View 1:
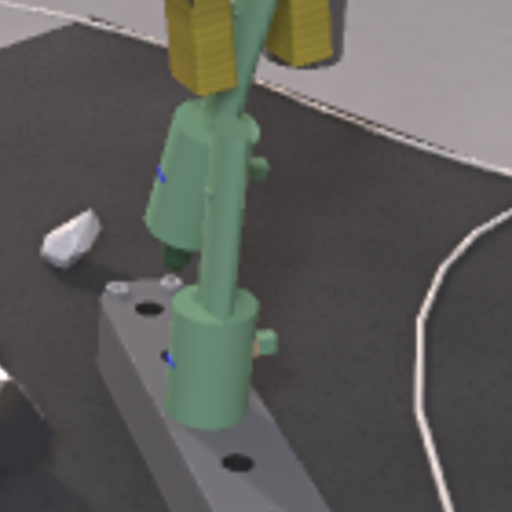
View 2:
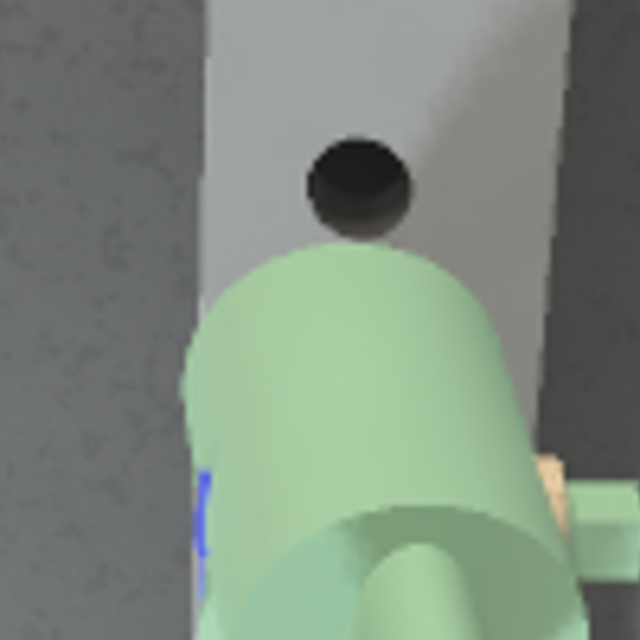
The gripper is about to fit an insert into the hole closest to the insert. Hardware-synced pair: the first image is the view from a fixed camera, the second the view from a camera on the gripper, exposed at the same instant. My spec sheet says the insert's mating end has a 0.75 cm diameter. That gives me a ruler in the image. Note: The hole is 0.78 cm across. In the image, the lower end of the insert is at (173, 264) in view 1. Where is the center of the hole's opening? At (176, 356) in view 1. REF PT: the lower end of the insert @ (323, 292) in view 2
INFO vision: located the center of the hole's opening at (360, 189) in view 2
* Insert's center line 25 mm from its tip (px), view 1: (199, 179)
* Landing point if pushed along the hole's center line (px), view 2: (326, 181)
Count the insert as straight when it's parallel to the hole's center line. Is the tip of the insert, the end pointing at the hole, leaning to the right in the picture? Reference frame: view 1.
No
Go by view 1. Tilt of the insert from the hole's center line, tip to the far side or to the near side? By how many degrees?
7.9° to the far side
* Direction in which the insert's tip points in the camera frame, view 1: [-0.16, 0.67, 0.72]
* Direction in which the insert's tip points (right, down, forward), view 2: [-0.26, -0.63, 0.73]
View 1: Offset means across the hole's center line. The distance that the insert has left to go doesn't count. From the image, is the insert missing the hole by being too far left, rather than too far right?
Yes
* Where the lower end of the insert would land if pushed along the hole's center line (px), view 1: (166, 356)
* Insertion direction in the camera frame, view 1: [0.01, 0.79, 0.61]
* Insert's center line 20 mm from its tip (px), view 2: (362, 457)
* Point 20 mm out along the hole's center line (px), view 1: (181, 286)
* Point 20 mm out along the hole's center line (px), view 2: (361, 272)
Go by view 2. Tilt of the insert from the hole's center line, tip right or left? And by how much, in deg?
7.2° left
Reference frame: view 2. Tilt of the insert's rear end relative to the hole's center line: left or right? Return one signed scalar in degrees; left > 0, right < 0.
-7.2
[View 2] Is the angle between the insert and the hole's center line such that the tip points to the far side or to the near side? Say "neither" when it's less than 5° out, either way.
Near side
